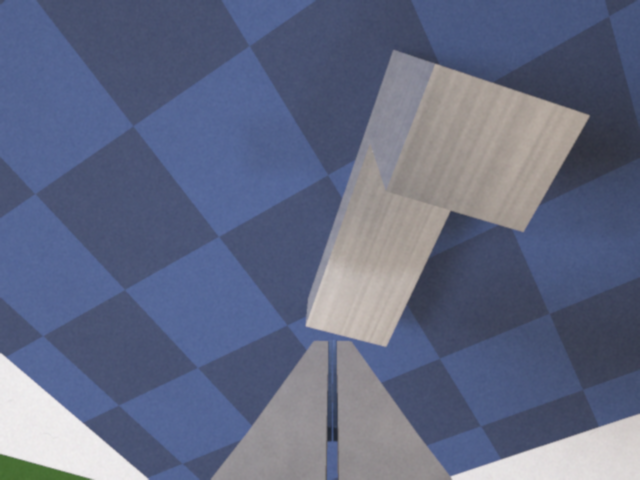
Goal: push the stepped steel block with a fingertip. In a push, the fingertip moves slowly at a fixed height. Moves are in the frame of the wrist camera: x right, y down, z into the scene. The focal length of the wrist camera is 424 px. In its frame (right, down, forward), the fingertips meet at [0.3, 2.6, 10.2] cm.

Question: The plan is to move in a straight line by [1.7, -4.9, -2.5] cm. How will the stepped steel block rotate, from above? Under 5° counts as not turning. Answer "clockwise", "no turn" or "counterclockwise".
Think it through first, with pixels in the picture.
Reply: The push goes from [332, 346] to [428, 108].
In the picture, it goes mostly up.
The center of mass is at [409, 188]. Projected to the push's height, it's at [428, 228].
The push's line passes left of the center of mass.
Pushing up, left of the center of mass, turns it clockwise.
Answer: clockwise

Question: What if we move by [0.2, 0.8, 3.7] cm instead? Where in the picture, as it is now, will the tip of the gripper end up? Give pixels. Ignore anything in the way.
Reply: [335, 341]
